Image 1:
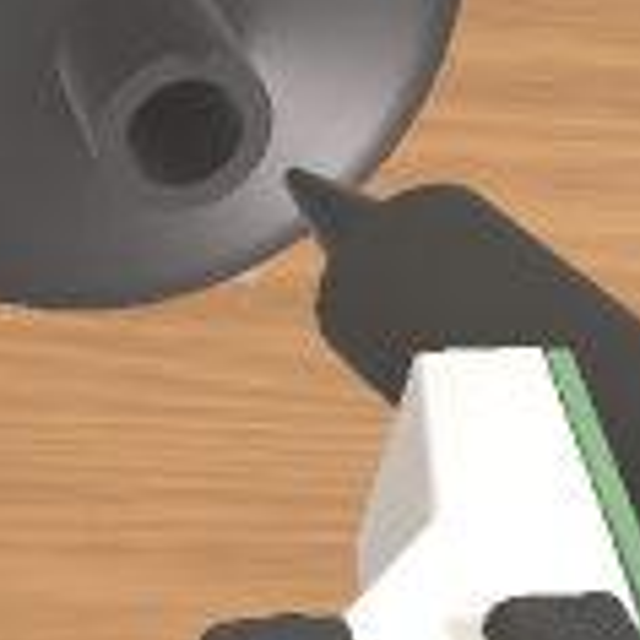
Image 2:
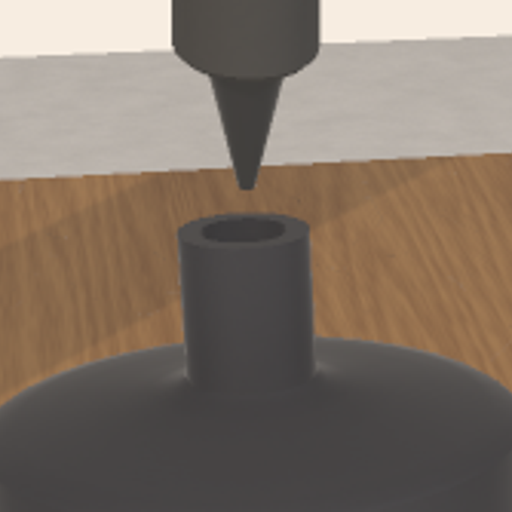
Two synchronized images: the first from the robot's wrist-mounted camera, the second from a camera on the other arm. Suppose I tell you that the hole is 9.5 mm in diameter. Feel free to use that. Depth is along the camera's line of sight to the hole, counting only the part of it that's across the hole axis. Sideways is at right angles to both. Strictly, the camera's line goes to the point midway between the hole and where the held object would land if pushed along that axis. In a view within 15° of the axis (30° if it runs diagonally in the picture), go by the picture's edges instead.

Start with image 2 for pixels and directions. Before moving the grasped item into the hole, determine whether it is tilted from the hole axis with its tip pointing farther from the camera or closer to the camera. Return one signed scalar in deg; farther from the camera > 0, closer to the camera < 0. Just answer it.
13

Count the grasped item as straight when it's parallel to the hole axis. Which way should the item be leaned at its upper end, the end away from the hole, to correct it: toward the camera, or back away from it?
Back away from it

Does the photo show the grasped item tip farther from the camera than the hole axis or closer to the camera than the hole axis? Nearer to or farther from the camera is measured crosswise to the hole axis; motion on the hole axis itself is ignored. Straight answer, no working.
closer

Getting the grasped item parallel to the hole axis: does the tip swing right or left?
right

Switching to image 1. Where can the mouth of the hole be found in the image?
(184, 133)

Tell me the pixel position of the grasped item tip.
(293, 176)

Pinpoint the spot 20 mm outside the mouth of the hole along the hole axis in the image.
(250, 256)

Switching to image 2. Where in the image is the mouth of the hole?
(243, 230)

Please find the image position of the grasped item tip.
(246, 186)

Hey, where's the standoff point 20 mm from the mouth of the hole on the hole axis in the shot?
(233, 49)

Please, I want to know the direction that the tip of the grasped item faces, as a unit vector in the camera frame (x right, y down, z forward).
[-0.10, 0.82, 0.56]

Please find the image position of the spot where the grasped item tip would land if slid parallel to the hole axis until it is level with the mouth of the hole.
(250, 248)

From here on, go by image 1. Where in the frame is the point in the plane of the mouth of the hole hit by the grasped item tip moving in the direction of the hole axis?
(269, 137)
